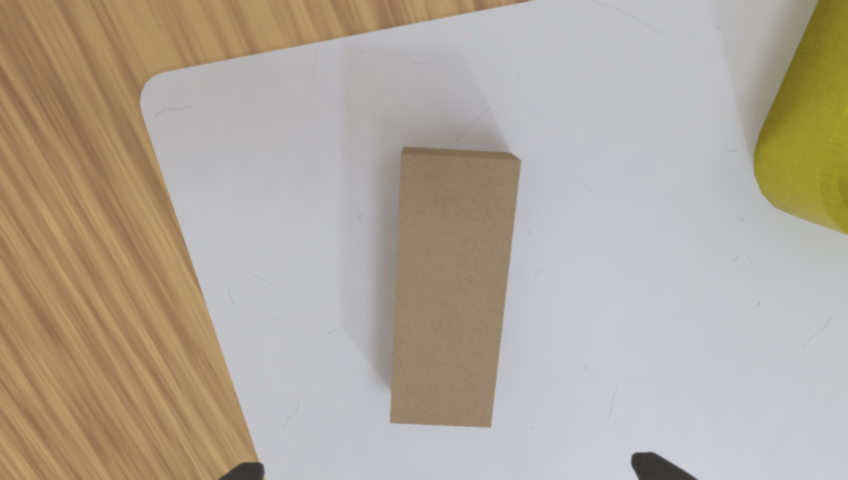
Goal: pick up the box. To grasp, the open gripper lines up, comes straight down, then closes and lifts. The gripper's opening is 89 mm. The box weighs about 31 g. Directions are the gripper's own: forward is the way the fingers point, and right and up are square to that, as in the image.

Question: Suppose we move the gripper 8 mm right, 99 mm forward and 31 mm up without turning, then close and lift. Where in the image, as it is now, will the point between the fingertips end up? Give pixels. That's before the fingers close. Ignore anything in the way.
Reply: (453, 228)

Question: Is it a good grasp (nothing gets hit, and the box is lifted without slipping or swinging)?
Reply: Yes.

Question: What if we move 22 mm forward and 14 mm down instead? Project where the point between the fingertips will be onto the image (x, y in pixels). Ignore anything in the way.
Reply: (444, 450)

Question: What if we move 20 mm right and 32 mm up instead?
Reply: (534, 344)

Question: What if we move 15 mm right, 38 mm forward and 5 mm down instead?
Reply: (490, 390)

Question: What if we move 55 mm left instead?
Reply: (222, 470)
